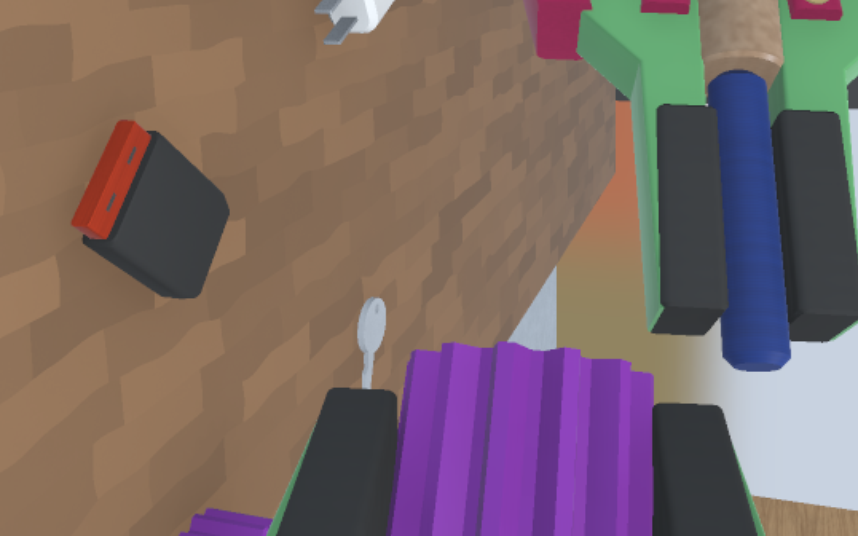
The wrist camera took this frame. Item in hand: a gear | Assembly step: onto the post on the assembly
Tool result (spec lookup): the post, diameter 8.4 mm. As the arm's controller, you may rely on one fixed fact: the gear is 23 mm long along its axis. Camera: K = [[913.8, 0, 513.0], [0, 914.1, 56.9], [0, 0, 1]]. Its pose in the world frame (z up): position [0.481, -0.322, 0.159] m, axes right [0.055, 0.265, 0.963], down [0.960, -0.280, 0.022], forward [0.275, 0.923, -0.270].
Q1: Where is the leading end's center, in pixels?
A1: (529, 371)
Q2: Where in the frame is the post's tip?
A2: (757, 367)
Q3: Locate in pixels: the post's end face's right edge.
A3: (781, 368)
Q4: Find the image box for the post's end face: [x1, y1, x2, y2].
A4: [733, 362, 781, 371]
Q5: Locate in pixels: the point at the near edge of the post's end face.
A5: (759, 362)
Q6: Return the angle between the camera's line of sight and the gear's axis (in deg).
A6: 79
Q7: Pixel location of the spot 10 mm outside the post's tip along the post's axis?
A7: (763, 454)
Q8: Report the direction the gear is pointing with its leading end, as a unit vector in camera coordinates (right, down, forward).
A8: [0.08, -0.86, 0.50]
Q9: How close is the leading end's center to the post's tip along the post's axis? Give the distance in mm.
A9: 2.3 mm
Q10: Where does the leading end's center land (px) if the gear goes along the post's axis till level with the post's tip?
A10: (530, 352)
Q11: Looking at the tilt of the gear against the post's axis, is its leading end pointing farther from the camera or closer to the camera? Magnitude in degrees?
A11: 1° farther
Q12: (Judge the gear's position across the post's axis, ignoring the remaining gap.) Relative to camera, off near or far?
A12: Near
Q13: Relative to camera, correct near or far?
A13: Far
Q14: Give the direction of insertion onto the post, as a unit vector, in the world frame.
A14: [-0.70, 0.70, -0.10]
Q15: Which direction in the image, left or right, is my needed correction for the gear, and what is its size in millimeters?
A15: Right, 27.9 mm
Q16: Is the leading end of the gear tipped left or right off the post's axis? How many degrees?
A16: 2° right
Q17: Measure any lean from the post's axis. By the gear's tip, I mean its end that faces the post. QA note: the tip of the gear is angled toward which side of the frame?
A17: Right
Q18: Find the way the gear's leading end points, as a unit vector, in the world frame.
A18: [-0.69, 0.72, -0.07]
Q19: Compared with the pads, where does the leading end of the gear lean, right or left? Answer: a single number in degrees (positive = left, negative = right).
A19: -2
